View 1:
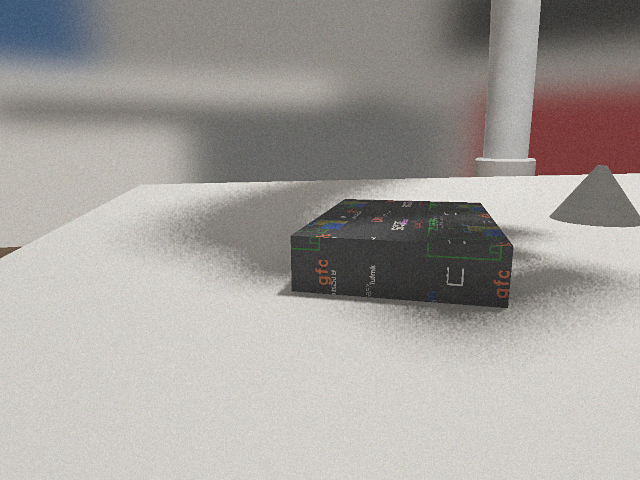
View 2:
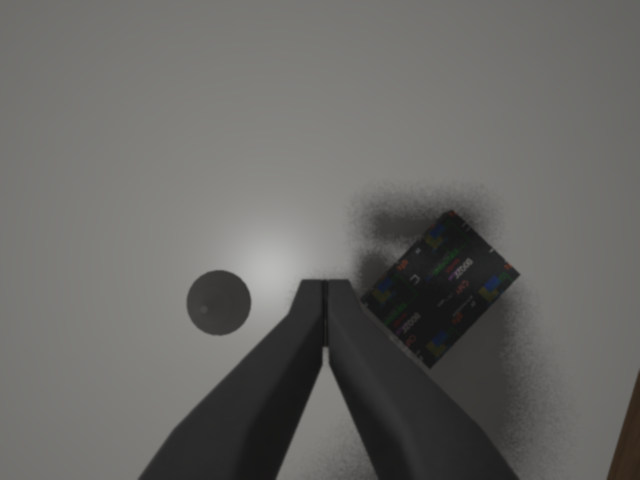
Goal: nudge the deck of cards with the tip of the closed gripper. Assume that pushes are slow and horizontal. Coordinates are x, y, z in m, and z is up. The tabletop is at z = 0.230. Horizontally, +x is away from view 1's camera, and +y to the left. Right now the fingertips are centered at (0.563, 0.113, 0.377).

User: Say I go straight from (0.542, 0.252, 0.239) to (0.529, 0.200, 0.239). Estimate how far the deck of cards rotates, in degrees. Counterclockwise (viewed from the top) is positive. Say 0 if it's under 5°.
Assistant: 0
